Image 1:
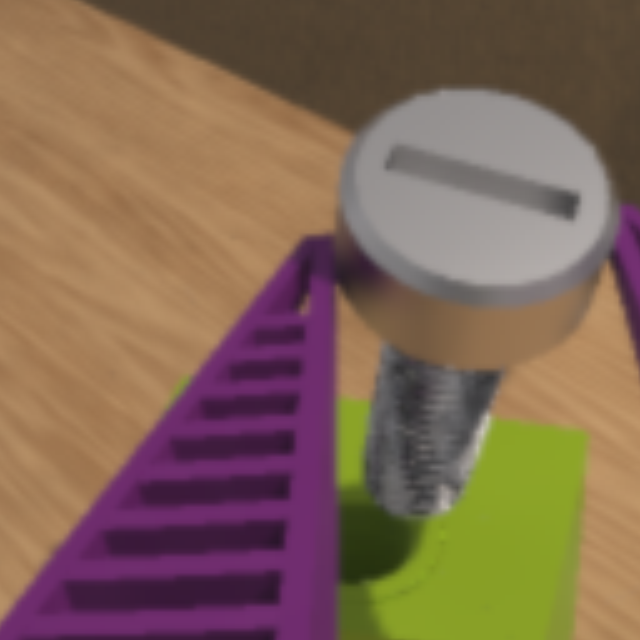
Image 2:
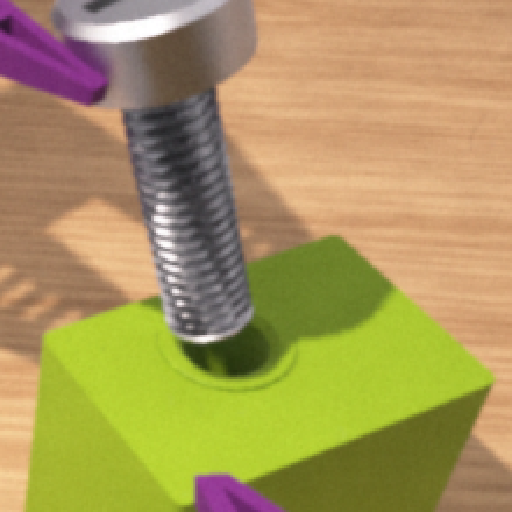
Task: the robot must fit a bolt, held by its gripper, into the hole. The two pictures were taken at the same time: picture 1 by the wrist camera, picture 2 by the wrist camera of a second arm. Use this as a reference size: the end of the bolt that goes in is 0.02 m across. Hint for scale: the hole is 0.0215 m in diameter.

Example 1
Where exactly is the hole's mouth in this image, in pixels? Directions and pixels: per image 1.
[356, 534]
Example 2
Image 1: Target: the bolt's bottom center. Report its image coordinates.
[414, 473]
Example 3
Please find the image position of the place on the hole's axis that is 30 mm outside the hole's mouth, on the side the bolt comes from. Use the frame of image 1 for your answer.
[345, 419]
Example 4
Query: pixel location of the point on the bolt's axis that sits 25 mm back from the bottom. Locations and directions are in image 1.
[431, 403]
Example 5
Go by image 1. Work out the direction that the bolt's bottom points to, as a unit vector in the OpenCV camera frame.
[-0.08, 0.66, 0.75]
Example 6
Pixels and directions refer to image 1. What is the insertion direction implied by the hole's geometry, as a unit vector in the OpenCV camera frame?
[0.06, 0.85, 0.53]
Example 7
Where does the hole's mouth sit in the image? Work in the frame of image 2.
[226, 339]
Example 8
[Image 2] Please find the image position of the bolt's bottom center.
[209, 317]
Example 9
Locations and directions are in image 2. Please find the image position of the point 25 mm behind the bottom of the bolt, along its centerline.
[192, 227]
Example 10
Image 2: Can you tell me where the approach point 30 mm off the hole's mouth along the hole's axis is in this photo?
[250, 241]
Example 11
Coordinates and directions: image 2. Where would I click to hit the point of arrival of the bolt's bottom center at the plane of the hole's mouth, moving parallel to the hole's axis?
[199, 363]
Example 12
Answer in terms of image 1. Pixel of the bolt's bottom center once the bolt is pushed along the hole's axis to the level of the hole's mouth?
[417, 527]
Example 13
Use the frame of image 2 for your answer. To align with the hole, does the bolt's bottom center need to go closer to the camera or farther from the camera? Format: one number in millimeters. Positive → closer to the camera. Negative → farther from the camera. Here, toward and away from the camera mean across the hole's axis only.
-10.5
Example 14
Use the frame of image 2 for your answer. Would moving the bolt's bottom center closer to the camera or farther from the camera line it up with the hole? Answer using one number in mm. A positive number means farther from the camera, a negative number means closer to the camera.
10.5
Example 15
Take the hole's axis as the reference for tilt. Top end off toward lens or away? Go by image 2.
away
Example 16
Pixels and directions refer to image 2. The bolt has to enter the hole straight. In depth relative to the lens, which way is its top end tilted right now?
Away from the lens
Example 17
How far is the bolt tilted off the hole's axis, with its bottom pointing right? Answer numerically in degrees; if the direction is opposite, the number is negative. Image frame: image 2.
19
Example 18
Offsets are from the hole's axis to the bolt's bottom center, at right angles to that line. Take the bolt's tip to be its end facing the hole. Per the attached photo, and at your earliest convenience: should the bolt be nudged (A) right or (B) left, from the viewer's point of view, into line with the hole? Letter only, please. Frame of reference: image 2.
A
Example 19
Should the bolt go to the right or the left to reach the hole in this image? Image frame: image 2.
The right
